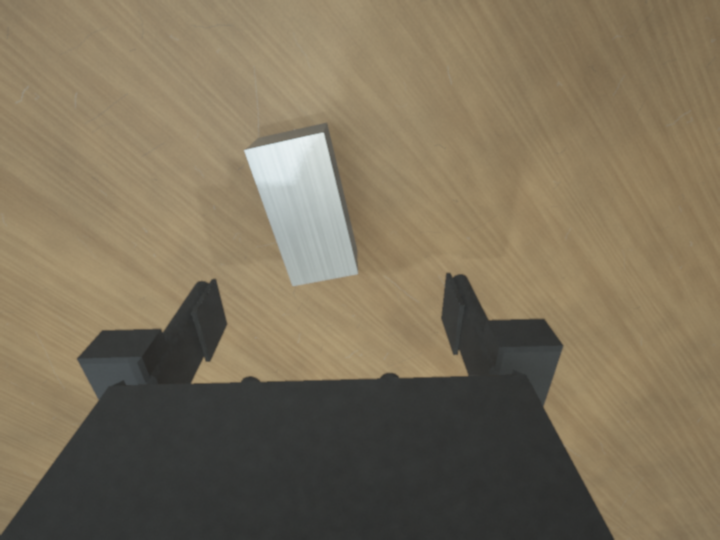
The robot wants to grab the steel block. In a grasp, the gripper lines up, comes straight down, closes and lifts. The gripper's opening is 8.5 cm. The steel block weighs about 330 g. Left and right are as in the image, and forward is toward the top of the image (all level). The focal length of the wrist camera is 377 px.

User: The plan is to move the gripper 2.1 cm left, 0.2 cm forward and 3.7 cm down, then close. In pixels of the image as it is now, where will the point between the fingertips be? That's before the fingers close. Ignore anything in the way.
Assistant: (291, 251)

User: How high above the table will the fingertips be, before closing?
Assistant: 0.9 cm

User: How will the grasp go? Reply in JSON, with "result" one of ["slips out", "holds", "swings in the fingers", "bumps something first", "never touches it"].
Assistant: {"result": "holds"}

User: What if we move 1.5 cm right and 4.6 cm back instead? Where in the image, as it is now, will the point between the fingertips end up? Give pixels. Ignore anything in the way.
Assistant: (370, 383)

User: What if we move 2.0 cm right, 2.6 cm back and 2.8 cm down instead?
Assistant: (378, 311)
